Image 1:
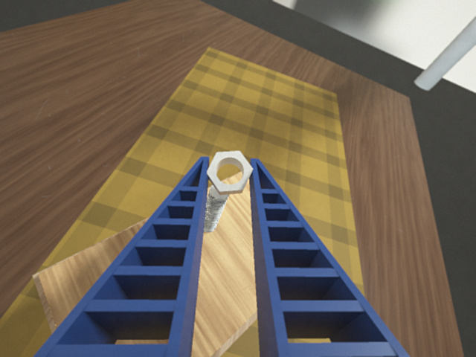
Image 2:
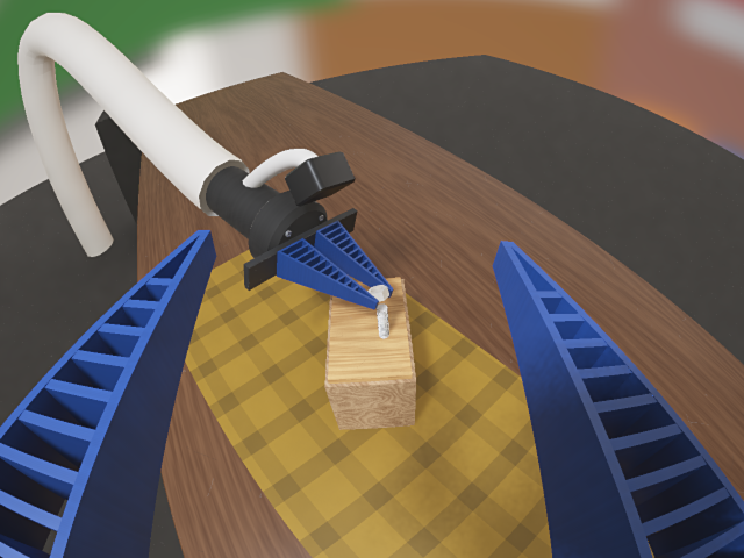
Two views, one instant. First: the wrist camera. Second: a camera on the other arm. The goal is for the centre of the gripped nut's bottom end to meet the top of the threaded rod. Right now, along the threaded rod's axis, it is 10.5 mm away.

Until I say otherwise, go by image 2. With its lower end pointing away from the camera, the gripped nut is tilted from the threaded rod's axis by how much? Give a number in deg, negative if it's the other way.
-22
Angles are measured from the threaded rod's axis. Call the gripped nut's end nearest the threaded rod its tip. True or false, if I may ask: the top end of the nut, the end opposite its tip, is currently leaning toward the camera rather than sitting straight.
False
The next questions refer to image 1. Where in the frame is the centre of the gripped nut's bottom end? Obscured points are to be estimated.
[229, 176]
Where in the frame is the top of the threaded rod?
[220, 190]
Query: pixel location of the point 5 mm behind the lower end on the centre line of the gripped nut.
[229, 172]
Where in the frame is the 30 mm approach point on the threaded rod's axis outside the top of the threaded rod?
[239, 132]
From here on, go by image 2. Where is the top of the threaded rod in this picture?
[382, 307]
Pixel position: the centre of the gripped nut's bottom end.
[379, 298]
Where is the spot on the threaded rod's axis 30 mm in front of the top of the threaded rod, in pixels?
[379, 276]
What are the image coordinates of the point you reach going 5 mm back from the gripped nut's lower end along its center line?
[377, 291]
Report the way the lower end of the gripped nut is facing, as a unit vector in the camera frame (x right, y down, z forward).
[0.28, 0.91, 0.32]
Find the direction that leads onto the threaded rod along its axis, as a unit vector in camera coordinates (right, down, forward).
[0.08, 0.74, 0.67]
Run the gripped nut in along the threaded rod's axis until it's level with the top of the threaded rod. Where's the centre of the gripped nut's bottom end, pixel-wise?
[380, 308]
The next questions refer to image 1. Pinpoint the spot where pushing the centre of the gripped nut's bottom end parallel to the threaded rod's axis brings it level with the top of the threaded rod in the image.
[223, 192]
